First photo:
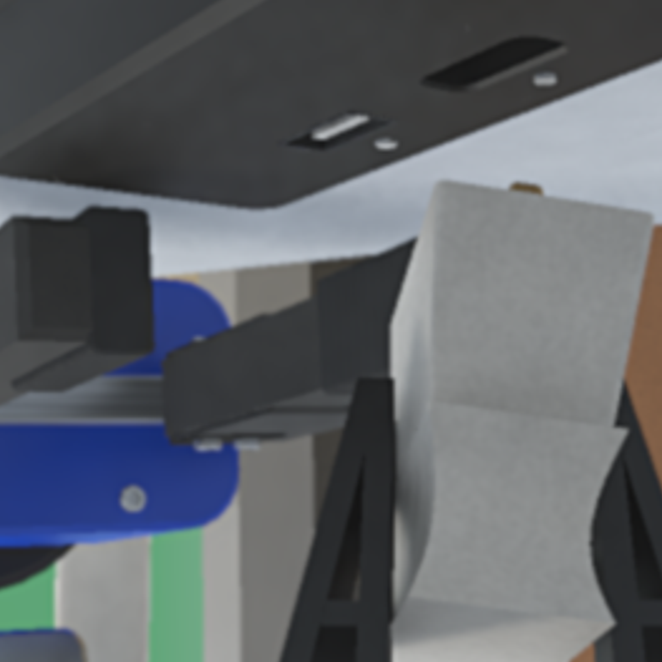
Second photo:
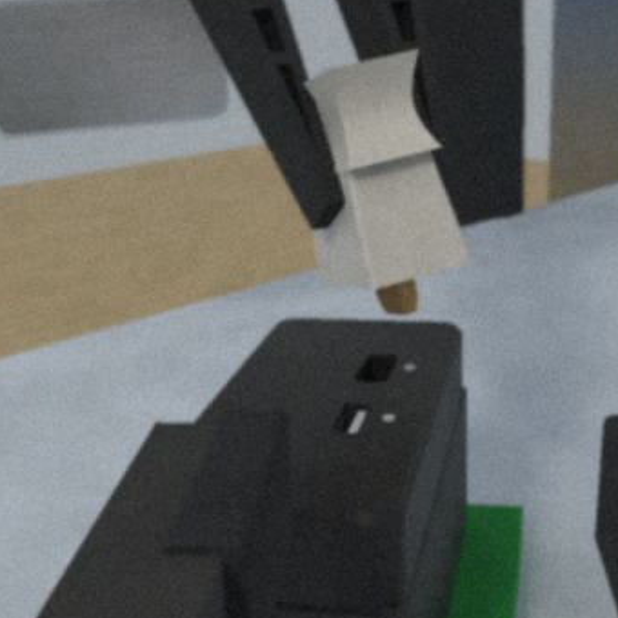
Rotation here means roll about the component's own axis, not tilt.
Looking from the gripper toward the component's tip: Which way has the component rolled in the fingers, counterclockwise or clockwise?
Clockwise
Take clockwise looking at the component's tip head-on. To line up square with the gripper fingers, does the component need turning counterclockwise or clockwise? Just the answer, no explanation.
Clockwise
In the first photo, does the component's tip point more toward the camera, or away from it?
Away
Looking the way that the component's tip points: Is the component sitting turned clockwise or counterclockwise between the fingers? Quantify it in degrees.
Clockwise, 8.2°
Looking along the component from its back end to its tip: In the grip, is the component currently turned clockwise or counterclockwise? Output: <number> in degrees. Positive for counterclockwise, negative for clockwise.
-8.2
